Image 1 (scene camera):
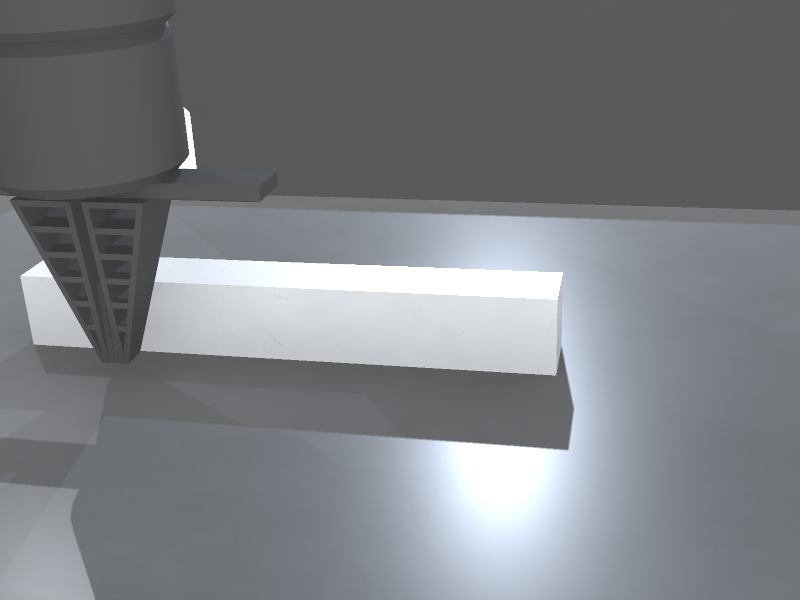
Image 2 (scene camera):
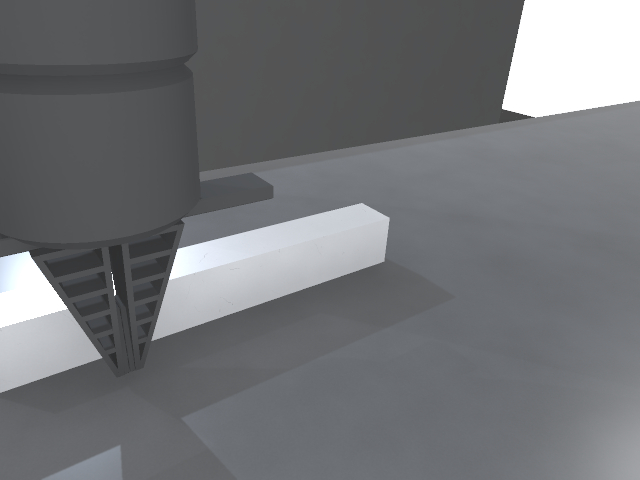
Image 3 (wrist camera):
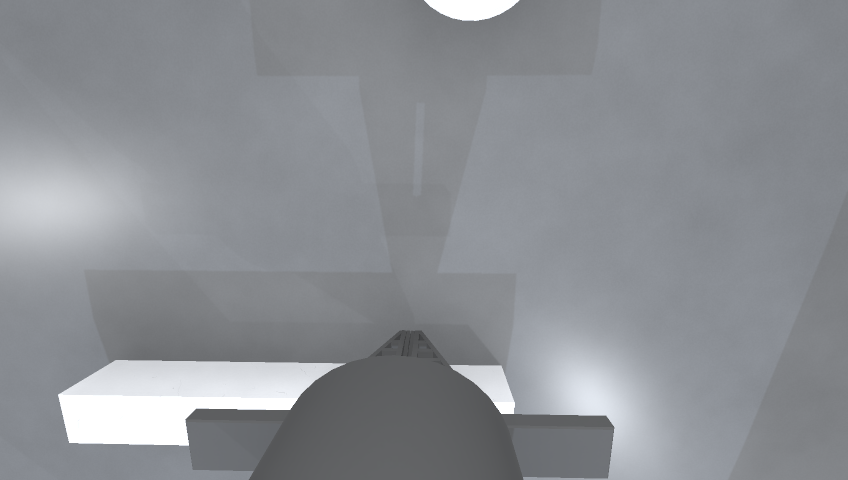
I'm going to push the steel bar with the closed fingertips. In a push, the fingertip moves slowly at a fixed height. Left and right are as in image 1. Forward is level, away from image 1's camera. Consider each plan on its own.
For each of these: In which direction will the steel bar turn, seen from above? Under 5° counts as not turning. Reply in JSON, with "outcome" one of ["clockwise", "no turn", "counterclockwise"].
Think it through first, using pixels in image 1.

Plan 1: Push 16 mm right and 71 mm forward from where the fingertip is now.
Center of mass: (287, 310)
Path: (121, 357) to (196, 284)
Looking along the push, its line passes 57 mm left of the center of mass.
Pushing on the left turns it clockwise.
Answer: {"outcome": "clockwise"}

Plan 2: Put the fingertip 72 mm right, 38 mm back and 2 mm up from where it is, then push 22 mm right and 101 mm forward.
Center of mass: (287, 310)
Path: (302, 391) to (374, 279)
Looking along the push, its line passes 22 mm right of the center of mass.
Pushing on the right turns it counterclockwise.
Answer: {"outcome": "counterclockwise"}

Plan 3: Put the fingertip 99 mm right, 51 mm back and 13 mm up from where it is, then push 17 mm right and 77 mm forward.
Center of mass: (287, 310)
Path: (377, 379) to (424, 288)
Looking along the push, its line passes 50 mm right of the center of mass.
Pushing on the right turns it counterclockwise.
Answer: {"outcome": "counterclockwise"}

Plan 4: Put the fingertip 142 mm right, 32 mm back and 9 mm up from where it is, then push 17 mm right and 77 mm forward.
Center of mass: (287, 310)
Path: (504, 358) to (528, 274)
Looking along the push, its line passes 88 mm right of the center of mass.
Pushing on the right turns it counterclockwise.
Answer: {"outcome": "counterclockwise"}

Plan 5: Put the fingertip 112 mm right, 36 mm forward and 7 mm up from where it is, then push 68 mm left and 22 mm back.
Center of mass: (287, 310)
Path: (416, 291) to (241, 320)
Looking along the push, its line passes 2 mm right of the center of mass.
That leaves almost no lever to turn it.
Answer: {"outcome": "no turn"}
